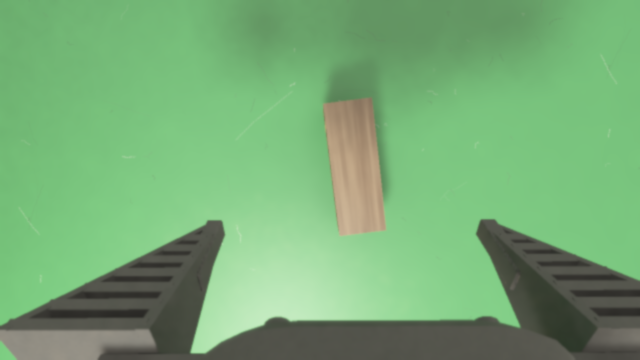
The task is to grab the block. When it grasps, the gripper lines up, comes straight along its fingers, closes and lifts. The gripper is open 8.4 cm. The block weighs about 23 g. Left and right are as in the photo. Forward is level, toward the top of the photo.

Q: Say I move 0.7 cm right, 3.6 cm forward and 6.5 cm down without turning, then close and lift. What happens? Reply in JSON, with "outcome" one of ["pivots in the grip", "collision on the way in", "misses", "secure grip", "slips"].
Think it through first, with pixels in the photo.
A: Open fingertips: (273, 127) and (433, 127)
Their height above the table: 1.5 cm
Way in: clear.
The fingers overlap it by 1.0 cm from their tips.
Width at the pads: 2.4 cm
Once gripped, the pads press on it about 5° from head-on.
Weight: about 23 g
Center of mass: (353, 166)
The pads can hold that.
Answer: {"outcome": "secure grip"}

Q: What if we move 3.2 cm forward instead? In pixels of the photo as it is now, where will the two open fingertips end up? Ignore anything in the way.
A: (221, 128) and (482, 127)

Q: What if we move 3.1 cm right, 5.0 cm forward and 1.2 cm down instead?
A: (316, 81) and (554, 80)

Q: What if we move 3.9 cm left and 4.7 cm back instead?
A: (115, 358) and (357, 357)

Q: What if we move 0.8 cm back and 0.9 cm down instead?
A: (232, 243) and (464, 243)

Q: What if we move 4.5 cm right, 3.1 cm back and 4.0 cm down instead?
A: (348, 269) and (528, 269)

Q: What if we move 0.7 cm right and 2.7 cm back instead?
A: (246, 304) and (492, 303)

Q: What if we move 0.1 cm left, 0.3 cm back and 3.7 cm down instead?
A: (246, 212) and (434, 211)
